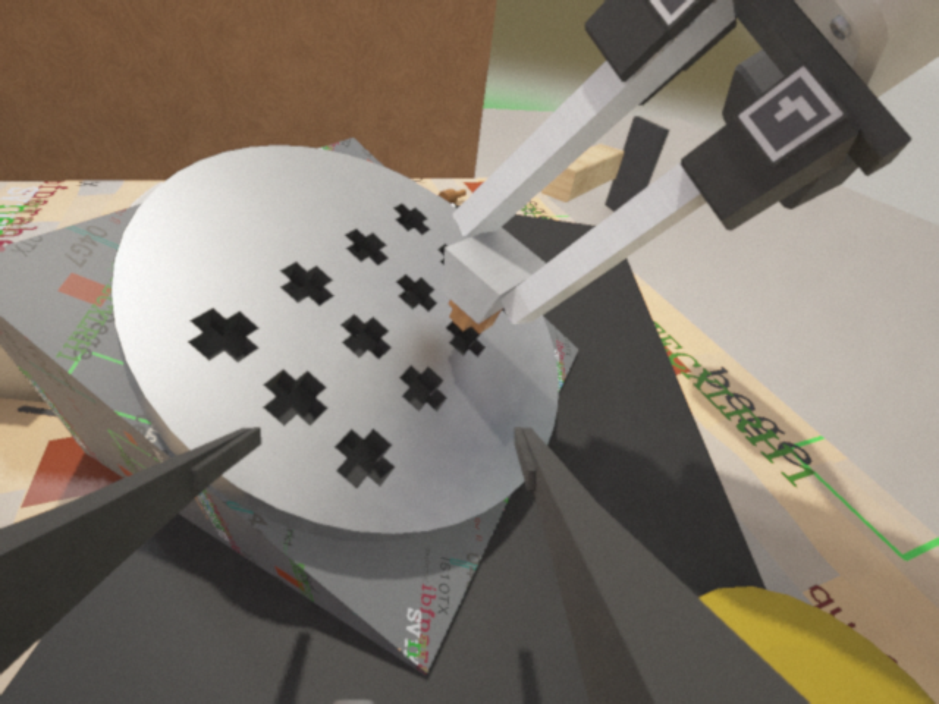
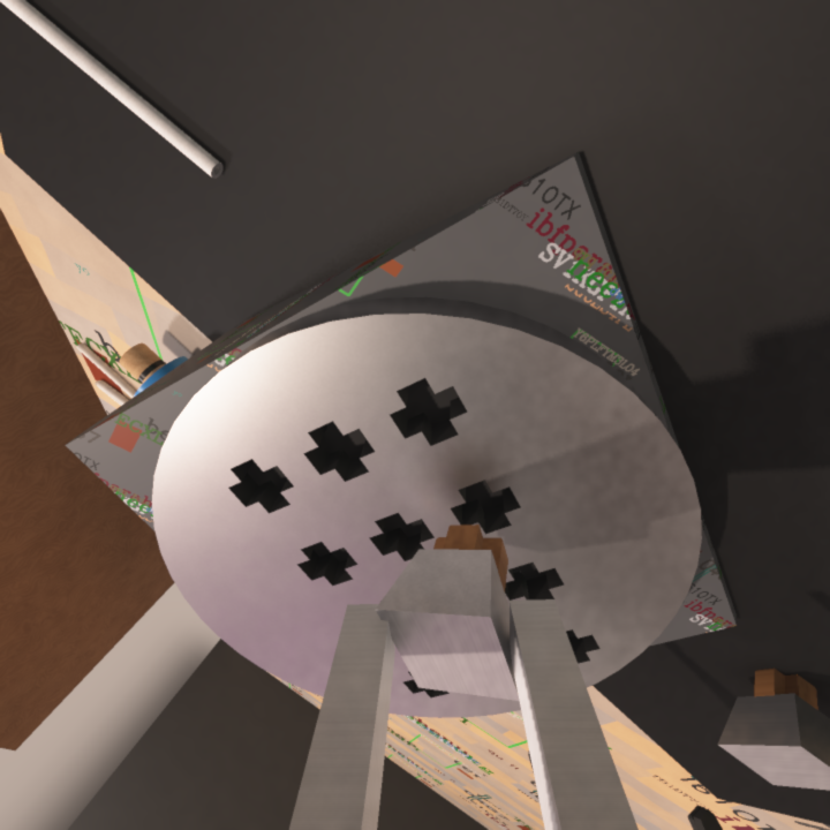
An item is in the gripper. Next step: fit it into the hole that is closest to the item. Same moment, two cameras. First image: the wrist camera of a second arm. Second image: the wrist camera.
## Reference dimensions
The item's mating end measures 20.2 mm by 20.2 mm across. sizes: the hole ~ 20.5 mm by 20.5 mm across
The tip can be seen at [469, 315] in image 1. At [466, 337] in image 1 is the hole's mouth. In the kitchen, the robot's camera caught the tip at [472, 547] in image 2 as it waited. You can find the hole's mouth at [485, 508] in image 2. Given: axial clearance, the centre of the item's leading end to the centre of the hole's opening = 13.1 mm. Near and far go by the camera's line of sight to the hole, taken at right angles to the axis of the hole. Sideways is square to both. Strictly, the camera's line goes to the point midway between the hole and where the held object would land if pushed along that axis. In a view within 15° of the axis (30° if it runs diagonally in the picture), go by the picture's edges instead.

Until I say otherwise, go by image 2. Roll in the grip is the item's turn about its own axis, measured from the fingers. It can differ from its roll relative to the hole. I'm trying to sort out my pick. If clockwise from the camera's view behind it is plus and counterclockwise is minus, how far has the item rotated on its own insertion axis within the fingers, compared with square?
-13°
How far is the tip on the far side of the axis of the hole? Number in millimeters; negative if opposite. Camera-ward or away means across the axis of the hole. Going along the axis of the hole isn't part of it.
4
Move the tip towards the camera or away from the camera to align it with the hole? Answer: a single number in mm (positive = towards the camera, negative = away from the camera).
4
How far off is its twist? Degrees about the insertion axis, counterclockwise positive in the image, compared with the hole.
-12
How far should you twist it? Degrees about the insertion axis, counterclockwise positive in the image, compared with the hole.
+12
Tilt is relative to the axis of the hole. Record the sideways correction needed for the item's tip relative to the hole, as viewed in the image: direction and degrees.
Left, 11°
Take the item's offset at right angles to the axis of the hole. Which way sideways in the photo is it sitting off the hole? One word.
left
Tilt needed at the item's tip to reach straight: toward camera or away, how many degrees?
Away, 5°
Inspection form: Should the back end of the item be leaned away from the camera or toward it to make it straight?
The back end should be leaned 5° toward the camera.
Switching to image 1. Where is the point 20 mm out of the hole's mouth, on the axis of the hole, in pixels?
[489, 314]
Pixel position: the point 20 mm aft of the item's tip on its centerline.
[486, 282]
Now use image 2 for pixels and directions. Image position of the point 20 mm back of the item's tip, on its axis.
[460, 606]
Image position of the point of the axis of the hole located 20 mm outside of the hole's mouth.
[489, 555]
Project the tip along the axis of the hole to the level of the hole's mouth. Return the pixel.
[471, 517]
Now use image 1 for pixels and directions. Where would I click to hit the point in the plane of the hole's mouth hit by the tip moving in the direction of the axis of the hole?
[455, 331]
